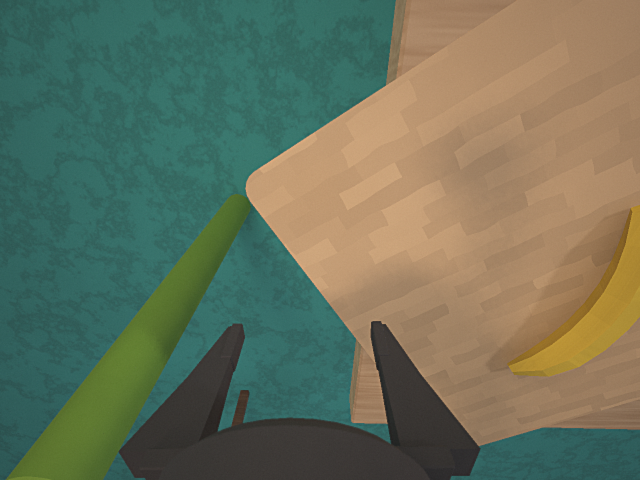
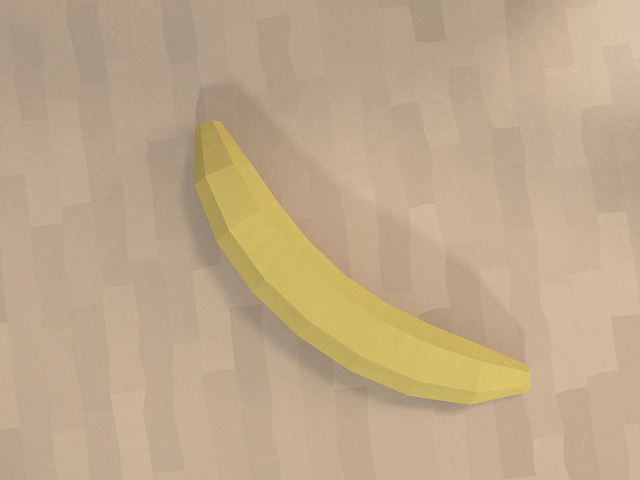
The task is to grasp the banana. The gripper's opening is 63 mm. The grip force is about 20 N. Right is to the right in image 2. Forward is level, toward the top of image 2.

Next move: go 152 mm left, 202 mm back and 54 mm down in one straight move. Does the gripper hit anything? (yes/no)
yes
